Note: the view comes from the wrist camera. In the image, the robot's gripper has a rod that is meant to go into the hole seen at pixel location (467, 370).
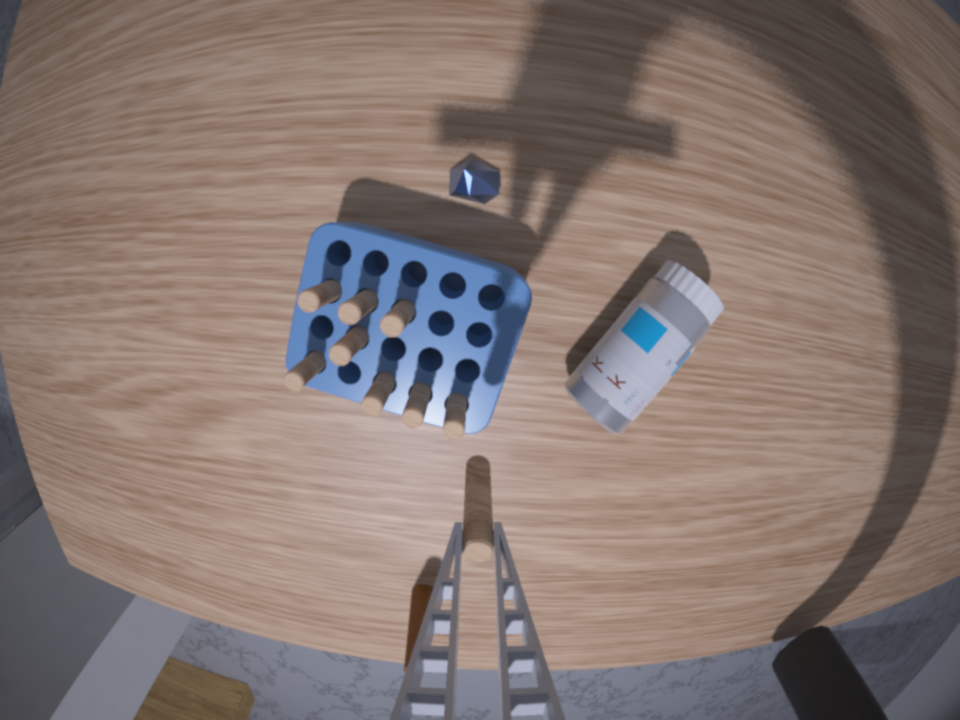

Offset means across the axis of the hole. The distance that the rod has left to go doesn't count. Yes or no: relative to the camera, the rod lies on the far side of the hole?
Yes

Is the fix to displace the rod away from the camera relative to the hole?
No

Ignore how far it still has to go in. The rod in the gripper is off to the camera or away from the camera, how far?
Away from the camera, 26.3 mm.

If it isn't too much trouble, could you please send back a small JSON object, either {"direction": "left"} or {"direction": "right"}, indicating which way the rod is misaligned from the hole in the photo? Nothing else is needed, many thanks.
{"direction": "right"}

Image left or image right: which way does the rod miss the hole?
Image right
